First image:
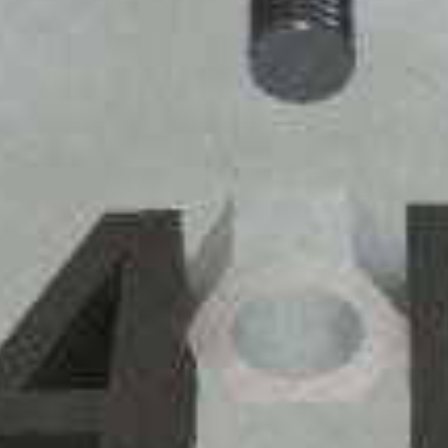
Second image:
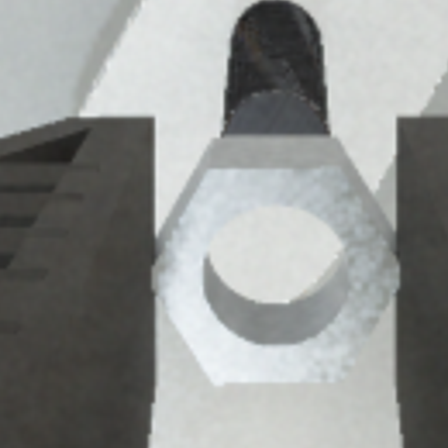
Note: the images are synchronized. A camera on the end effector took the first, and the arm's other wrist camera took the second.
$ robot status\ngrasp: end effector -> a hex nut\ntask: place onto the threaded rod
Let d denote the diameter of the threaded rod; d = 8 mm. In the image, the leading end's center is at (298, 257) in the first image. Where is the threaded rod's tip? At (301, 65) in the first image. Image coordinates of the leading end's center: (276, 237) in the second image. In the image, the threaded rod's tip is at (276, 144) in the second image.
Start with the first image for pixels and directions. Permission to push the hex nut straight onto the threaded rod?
Yes. It's lined up and straight, so guide it straight on.
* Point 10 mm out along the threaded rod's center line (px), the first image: (299, 159)
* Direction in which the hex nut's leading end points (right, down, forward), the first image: [-0.01, -0.62, 0.78]
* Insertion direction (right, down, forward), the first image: [-0.01, -0.62, 0.78]
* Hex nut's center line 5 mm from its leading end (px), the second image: (276, 265)
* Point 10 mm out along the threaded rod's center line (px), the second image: (276, 188)
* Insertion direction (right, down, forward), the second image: [0.00, -0.20, 0.98]
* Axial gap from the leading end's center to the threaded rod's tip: 20 mm
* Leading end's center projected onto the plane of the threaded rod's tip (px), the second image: (276, 144)
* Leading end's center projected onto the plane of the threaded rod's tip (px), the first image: (301, 65)
